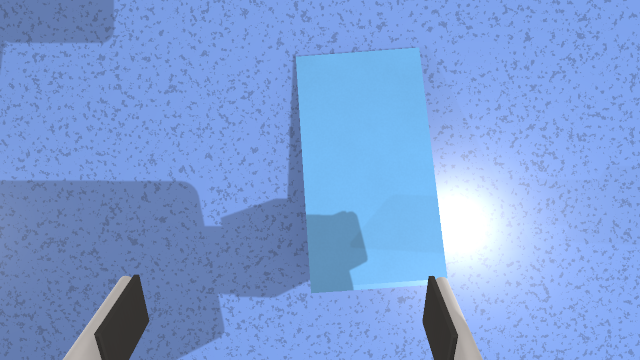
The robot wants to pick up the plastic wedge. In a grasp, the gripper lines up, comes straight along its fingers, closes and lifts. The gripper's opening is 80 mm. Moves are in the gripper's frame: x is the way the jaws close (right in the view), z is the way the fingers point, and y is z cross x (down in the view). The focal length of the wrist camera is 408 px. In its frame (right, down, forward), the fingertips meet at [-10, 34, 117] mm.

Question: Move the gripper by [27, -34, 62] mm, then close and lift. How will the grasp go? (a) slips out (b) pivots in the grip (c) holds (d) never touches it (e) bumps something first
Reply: d

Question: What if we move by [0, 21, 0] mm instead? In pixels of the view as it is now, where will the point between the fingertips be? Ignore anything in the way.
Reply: [287, 352]
